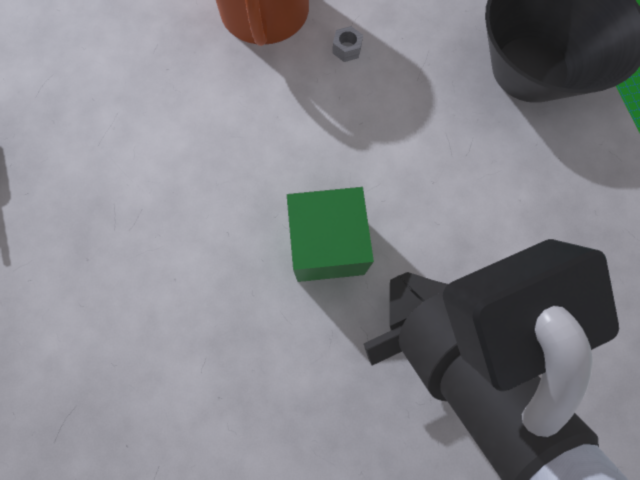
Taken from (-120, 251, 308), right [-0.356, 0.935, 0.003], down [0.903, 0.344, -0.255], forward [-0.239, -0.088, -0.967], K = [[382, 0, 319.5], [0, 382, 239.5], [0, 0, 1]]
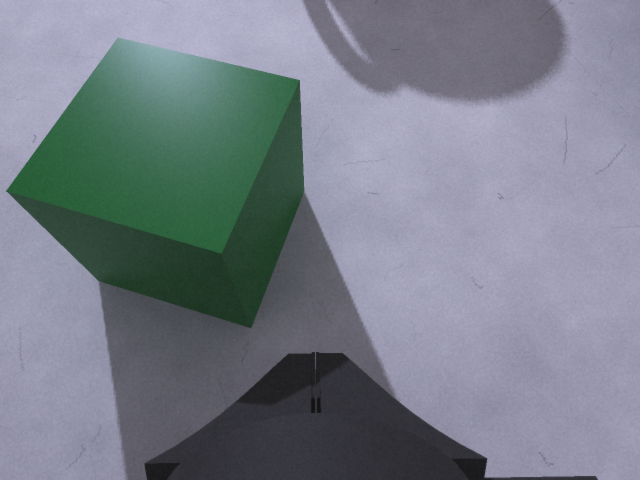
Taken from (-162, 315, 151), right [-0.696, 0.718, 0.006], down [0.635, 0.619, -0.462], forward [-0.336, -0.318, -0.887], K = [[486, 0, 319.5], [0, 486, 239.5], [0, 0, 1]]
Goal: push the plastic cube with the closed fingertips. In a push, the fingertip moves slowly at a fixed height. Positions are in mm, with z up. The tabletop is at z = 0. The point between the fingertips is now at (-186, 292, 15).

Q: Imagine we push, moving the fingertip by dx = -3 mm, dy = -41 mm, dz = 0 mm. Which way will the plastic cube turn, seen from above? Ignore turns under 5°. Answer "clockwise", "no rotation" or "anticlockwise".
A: clockwise

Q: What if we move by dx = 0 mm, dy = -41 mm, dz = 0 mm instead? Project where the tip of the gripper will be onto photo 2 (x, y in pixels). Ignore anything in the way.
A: (218, 267)

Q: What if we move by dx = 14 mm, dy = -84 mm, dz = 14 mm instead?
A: (82, 186)

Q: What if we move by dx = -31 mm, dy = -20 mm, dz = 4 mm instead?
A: (339, 239)

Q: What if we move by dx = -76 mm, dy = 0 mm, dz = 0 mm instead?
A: (475, 196)

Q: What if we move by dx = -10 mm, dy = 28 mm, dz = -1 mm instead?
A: (415, 407)
